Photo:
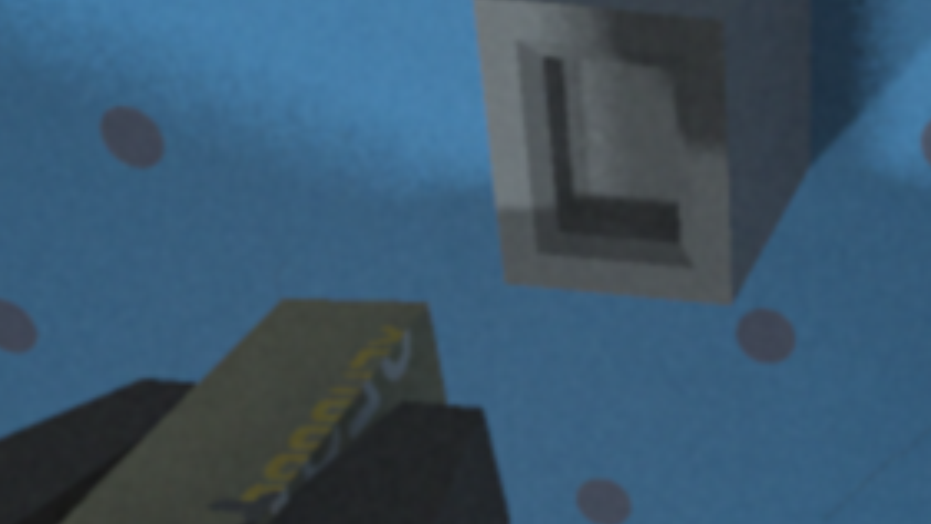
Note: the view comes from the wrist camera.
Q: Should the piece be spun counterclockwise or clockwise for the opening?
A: Clockwise

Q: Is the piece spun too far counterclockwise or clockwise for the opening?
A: Counterclockwise

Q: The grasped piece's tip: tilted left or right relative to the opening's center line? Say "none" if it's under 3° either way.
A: left

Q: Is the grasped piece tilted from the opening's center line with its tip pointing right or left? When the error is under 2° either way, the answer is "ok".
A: left

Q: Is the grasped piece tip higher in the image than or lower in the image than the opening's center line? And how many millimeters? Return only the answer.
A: 8.6 mm lower

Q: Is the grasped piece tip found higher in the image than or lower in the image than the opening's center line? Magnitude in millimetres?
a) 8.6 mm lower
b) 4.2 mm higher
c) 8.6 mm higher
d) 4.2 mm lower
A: a

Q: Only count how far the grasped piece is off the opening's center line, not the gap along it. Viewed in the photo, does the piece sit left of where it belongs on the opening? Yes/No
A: Yes

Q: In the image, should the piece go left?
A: No

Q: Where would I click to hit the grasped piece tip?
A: (377, 391)

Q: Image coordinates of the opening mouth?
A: (608, 158)

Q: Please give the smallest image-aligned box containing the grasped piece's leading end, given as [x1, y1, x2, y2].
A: [283, 296, 463, 479]

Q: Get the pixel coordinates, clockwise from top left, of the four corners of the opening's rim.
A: (536, 60), (668, 73), (676, 250), (552, 238)

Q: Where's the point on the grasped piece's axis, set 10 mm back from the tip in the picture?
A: (326, 458)

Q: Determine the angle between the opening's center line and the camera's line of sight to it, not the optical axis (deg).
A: 25

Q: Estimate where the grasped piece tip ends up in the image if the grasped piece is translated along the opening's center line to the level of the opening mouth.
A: (505, 255)
